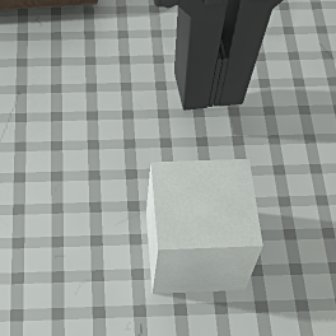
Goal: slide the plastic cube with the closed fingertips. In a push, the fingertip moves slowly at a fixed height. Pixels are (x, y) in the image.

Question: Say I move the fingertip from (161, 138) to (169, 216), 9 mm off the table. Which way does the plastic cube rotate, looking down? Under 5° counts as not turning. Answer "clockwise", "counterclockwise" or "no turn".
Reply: counterclockwise
